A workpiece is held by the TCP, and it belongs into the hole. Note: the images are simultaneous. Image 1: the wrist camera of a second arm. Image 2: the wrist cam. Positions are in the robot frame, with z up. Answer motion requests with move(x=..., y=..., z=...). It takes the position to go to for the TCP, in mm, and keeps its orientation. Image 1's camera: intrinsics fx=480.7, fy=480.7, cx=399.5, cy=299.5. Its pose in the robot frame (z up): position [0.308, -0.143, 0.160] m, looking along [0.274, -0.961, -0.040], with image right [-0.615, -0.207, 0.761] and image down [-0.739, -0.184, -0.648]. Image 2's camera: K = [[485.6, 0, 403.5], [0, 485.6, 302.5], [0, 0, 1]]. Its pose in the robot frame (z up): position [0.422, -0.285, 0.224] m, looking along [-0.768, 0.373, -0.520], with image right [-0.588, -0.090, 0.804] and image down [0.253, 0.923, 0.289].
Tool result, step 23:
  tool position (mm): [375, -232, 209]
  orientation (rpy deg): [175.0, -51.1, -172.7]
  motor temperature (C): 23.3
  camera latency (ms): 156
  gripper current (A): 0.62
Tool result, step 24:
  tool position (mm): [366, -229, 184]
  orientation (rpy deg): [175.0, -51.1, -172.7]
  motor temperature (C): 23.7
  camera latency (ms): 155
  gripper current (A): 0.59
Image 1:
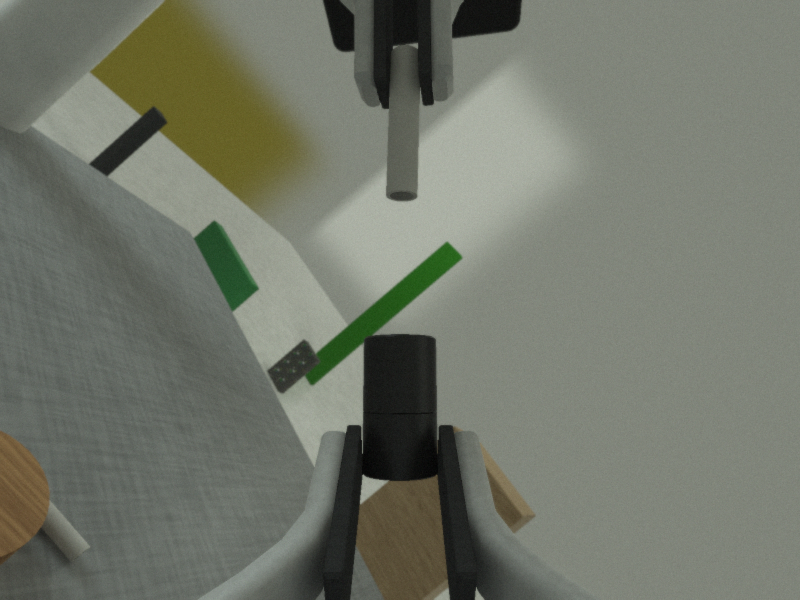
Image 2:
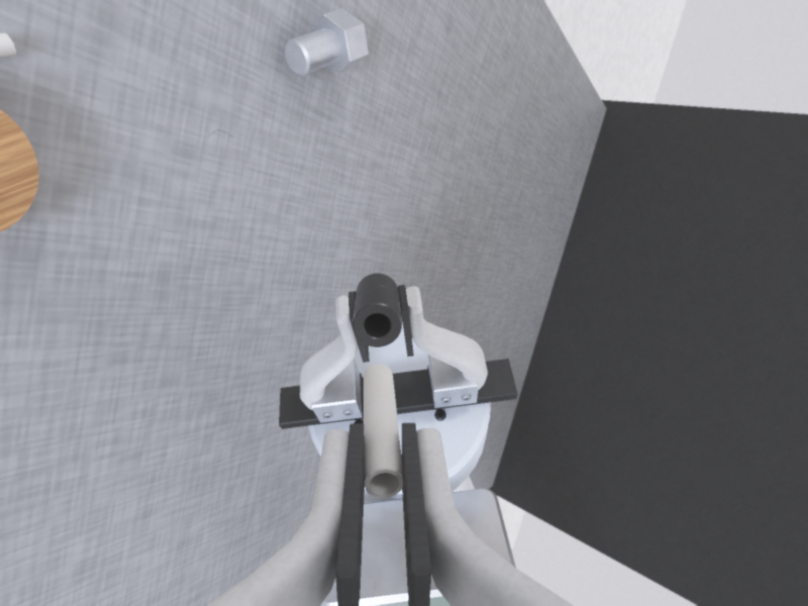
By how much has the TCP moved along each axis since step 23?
[-9, 3, -25]

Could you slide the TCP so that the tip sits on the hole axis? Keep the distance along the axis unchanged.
move(x=366, y=-227, z=184)

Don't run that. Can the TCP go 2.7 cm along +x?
move(x=393, y=-229, z=184)
